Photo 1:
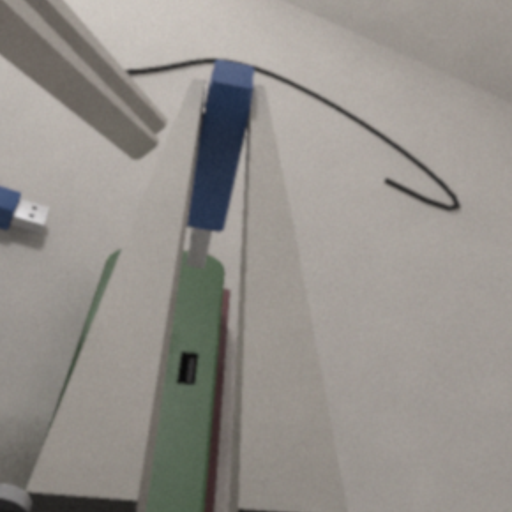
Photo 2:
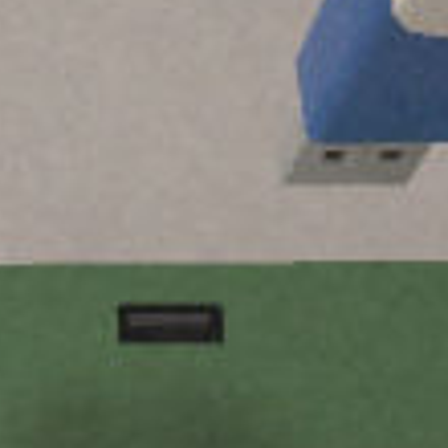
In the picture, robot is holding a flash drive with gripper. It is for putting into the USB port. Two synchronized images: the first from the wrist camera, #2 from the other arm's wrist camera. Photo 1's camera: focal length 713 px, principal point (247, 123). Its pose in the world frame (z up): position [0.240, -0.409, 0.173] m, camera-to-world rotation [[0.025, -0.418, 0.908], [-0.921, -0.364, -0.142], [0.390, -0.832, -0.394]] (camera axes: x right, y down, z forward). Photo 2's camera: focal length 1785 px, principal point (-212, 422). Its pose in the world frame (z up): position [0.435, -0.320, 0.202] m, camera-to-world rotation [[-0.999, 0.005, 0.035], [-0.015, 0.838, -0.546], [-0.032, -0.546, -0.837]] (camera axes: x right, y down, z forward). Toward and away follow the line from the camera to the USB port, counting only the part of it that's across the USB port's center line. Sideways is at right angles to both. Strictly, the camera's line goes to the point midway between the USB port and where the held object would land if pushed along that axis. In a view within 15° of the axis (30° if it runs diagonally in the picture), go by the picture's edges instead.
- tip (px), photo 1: (197, 253)
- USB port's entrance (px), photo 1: (187, 367)
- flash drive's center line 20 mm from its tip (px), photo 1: (210, 185)
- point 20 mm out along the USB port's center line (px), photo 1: (192, 312)
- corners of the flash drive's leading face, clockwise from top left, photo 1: (190, 237), (207, 240), (204, 269), (185, 266)
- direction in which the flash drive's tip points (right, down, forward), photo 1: [-0.19, 0.88, 0.44]
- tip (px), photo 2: (341, 165)
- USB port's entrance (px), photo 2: (170, 324)
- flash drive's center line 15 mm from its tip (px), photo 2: (389, 80)
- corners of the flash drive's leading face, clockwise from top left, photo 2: (275, 145), (401, 144), (407, 186), (280, 187)
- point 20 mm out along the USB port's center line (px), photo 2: (202, 264)
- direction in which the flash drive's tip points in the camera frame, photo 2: [0.00, 0.36, 0.93]
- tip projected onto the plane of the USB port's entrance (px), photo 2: (240, 323)
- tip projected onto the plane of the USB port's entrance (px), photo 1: (185, 389)
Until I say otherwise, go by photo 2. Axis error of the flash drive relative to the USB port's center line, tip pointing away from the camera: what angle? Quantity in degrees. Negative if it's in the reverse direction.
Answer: -6
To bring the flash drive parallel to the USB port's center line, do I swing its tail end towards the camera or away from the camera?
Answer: towards
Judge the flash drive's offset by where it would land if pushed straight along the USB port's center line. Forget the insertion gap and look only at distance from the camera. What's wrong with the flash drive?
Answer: Too far from the camera.
